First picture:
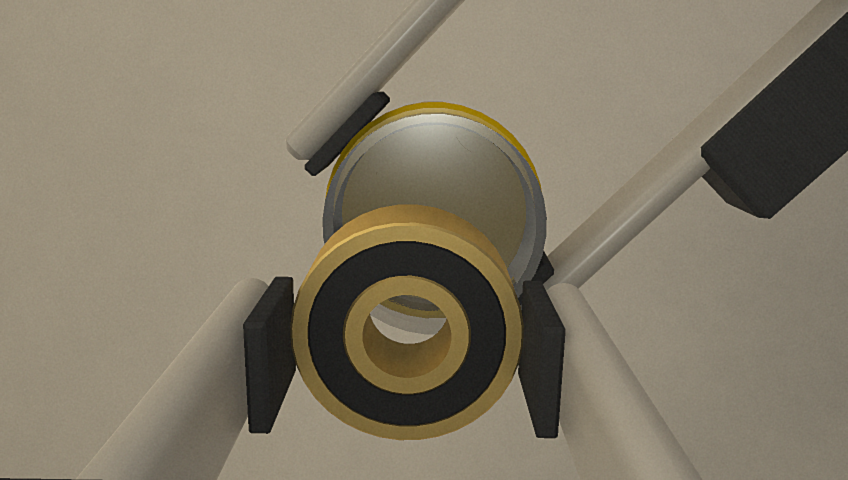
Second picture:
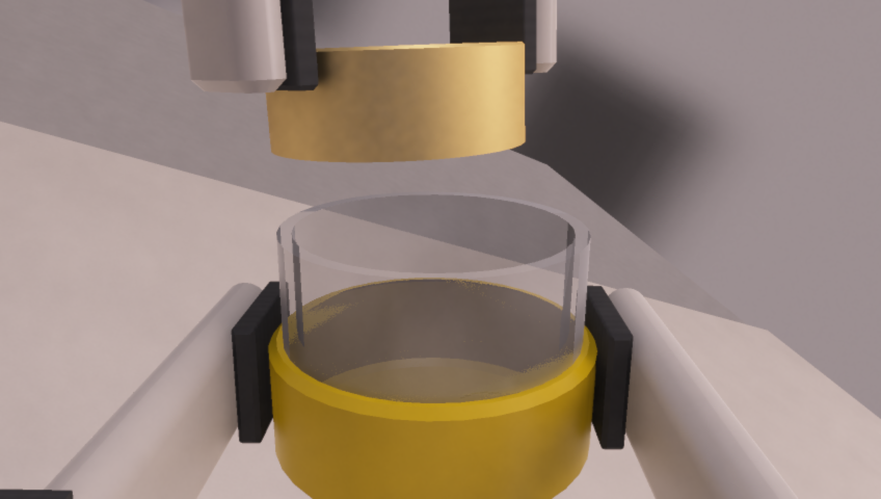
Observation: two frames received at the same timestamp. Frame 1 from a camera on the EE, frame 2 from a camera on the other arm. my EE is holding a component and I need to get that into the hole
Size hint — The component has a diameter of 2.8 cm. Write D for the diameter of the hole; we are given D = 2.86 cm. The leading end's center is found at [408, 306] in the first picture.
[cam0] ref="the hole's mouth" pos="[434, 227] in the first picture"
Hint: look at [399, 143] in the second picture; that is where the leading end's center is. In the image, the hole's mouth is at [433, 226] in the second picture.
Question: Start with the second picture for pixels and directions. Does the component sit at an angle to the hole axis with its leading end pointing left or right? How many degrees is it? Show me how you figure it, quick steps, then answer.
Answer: Leading end at [399, 143]
10 mm back along its center line: [394, 50]
If it were straight, that would be at [398, 50]
The difference has a component of 3.7 px left
At about 9.31 px/mm, that's 3.7 / 9.31 = 0.4 mm
Its tail end leans asin(0.4 / 10) = 2° that way, so its leading end points right
Final answer: Right, 2°
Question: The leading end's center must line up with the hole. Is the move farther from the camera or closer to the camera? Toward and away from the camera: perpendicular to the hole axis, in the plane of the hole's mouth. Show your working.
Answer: Leading end at [399, 143], hole at [433, 226]
Gap along the axis ≈ 7.0 mm
Pushed straight in, it lands at [399, 204]
Its miss has a component of 22.2 px farther from the camera
Scale that way ≈ 2.38 px/mm
Offset = 22.2 / 2.38 = 9.3 mm
Final answer: Closer
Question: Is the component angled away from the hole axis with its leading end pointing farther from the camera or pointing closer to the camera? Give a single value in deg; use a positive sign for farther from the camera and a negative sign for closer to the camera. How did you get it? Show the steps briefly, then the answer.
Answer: If it were straight, the component would be seen about 81° from end-on
It's seen about 83° from end-on
Its tail end leans 83 - 81 = 2° farther from the camera, so its leading end points closer to the camera
Final answer: -2
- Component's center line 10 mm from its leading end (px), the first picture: [407, 335]
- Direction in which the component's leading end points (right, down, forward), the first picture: [0.00, -0.26, 0.97]
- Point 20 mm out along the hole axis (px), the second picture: [434, 22]
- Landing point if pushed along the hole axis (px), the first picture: [410, 292]
